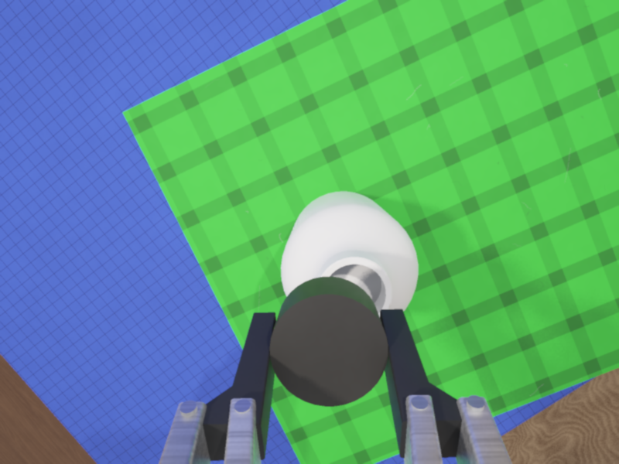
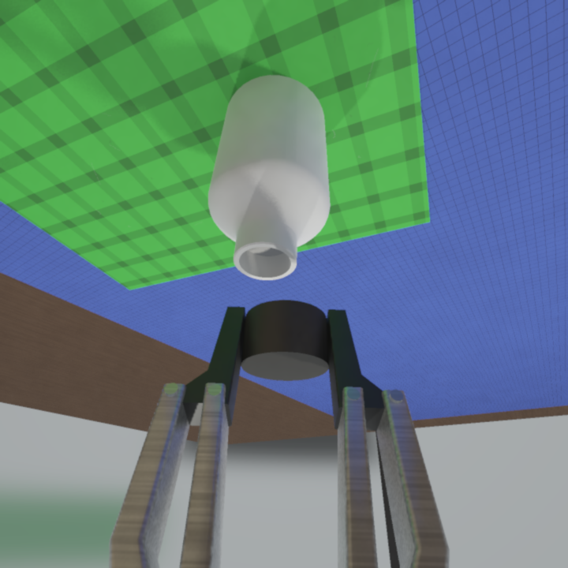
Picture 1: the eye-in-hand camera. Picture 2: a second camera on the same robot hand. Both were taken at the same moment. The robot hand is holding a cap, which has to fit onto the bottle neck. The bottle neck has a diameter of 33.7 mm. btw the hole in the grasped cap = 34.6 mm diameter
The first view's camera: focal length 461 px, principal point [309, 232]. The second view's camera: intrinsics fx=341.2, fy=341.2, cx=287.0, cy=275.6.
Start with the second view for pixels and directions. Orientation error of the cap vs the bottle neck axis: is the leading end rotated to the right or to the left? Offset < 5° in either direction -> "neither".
neither
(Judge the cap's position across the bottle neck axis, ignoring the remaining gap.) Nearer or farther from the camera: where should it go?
farther
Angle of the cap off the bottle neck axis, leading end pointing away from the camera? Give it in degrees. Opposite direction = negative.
-1
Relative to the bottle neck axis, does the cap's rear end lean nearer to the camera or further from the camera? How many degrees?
Further, 1°
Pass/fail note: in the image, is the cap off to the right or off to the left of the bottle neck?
Off to the right
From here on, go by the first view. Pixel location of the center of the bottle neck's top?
[354, 294]
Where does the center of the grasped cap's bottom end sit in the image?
[328, 325]
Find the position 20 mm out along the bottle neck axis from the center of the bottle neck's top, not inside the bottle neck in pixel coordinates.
[357, 309]
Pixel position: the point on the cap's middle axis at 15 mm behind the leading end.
[328, 341]
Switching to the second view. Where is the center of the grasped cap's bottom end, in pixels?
[286, 319]
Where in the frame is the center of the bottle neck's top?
[265, 263]
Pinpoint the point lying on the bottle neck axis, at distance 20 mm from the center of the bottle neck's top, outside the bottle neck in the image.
[262, 295]
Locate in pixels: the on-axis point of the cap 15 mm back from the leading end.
[285, 349]
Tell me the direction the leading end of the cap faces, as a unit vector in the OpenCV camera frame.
[0.02, -0.83, 0.55]
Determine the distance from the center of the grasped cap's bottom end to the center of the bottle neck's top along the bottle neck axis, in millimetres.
33.6 mm
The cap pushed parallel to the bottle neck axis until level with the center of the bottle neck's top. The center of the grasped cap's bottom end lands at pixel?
[287, 262]
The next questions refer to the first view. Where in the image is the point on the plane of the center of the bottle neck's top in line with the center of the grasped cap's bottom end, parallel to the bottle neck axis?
[327, 298]
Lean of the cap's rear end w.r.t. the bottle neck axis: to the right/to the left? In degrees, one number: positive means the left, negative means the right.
0
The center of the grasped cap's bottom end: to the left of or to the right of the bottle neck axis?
Left
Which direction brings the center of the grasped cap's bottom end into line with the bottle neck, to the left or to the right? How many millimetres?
Right, 12.1 mm
